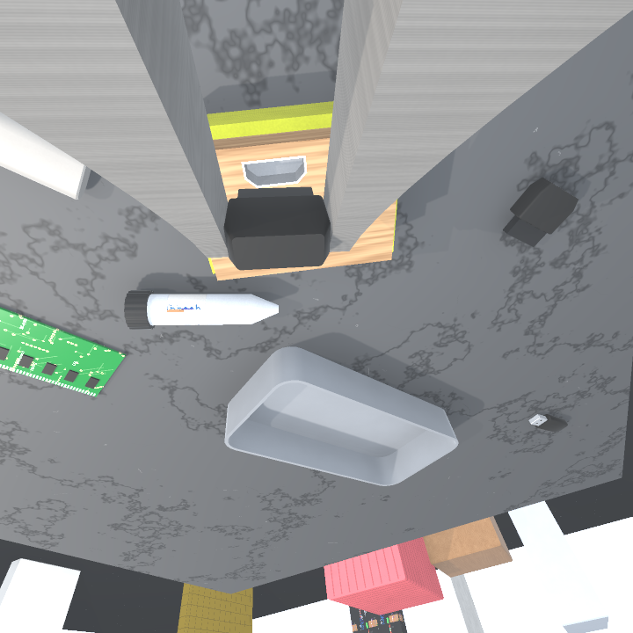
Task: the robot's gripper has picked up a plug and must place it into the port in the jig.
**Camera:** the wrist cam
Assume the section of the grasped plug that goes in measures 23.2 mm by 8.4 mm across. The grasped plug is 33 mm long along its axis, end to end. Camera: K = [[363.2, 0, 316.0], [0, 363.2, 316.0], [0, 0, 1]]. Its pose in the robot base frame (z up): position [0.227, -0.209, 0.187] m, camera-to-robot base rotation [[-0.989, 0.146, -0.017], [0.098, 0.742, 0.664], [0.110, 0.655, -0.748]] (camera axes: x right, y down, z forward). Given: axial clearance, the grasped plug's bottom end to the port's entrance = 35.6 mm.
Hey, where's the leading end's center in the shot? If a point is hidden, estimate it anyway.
(276, 200)
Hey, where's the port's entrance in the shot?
(275, 172)
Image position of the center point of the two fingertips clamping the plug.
(278, 232)
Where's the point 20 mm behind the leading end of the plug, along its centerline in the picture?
(278, 229)
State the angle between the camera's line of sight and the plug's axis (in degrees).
23 degrees
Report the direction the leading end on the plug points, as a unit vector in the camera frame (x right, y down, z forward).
[-0.11, -0.65, 0.75]
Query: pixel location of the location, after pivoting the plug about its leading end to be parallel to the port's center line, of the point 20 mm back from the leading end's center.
(278, 229)
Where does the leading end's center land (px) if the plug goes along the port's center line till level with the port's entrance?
(273, 163)
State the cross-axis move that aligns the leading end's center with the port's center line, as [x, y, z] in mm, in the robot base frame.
[0.0, 3.7, 0.0]
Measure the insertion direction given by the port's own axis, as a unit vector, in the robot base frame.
[0.00, 0.00, -1.00]
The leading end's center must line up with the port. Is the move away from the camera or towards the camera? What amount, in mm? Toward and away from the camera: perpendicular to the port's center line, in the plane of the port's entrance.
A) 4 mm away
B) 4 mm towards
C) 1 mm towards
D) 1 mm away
A
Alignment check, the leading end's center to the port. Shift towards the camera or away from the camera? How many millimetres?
away, 4 mm
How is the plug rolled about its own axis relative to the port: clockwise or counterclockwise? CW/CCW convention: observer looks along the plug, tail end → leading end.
clockwise
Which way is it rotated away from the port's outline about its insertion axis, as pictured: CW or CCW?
CW
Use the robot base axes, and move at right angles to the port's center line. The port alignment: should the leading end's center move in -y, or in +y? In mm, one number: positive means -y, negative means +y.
-4
